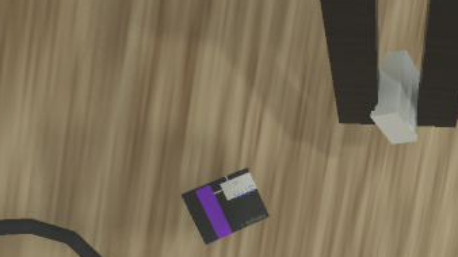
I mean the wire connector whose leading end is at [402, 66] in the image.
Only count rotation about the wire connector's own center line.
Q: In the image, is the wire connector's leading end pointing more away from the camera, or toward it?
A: Away
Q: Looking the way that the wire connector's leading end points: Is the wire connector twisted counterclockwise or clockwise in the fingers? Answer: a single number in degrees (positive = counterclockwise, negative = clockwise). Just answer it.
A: 25
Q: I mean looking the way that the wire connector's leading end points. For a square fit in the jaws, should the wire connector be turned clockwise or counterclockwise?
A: Clockwise
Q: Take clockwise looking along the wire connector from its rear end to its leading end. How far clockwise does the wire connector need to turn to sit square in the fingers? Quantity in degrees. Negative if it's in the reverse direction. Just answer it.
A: 25
